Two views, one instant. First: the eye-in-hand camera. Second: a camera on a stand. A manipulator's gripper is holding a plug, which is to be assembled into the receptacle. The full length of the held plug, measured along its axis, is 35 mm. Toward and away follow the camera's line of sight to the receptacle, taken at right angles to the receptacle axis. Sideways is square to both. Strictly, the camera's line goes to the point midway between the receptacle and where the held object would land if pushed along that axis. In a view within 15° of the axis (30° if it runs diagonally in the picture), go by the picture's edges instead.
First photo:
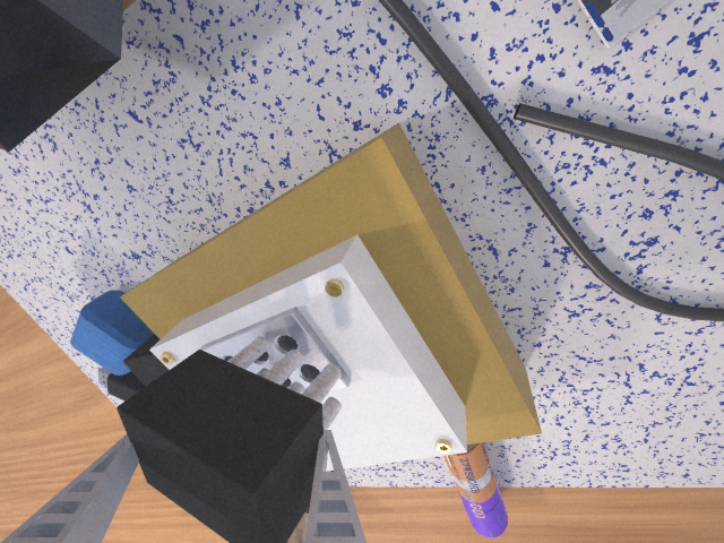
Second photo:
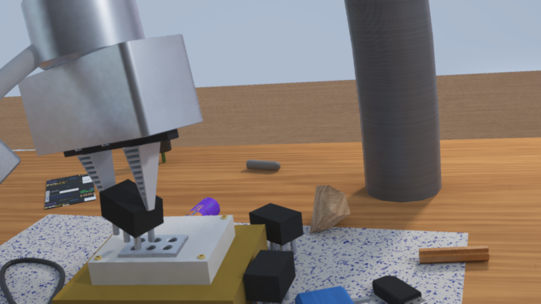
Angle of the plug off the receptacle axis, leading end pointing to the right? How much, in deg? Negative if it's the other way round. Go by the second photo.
-5
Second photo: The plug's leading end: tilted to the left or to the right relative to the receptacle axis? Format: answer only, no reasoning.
left
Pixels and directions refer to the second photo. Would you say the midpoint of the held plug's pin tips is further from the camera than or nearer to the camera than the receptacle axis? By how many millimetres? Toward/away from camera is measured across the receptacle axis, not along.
6.4 mm further
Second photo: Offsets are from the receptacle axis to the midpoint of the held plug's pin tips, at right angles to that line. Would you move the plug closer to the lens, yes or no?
Yes
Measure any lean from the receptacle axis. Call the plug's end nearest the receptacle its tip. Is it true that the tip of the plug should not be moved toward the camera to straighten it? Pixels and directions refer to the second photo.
No
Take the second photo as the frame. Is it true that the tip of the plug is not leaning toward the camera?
Yes
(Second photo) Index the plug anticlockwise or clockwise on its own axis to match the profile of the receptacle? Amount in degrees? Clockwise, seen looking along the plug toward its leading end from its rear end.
32° anticlockwise
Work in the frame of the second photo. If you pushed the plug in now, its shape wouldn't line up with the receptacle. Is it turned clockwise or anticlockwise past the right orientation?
It's turned clockwise past it.
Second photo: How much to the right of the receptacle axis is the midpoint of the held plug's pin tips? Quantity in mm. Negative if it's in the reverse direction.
-12.7
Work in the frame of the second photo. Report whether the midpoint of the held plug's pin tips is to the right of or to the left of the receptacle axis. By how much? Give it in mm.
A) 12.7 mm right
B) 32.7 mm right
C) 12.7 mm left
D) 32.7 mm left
C
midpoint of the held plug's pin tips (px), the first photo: (297, 372)
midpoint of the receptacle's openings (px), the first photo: (269, 369)
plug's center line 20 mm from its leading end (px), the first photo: (246, 427)
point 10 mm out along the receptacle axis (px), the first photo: (253, 394)
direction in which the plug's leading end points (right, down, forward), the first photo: [0.44, -0.38, 0.81]
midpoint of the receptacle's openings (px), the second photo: (153, 243)
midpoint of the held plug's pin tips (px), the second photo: (133, 237)
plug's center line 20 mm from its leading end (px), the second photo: (132, 213)
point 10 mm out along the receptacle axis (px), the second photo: (151, 230)
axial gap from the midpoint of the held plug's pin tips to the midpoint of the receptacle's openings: 5.2 mm
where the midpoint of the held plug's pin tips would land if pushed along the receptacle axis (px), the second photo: (135, 243)
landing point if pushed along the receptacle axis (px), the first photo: (304, 359)
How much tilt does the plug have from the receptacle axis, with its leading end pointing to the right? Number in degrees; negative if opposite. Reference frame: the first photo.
14
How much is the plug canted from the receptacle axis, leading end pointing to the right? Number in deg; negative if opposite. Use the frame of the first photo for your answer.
14
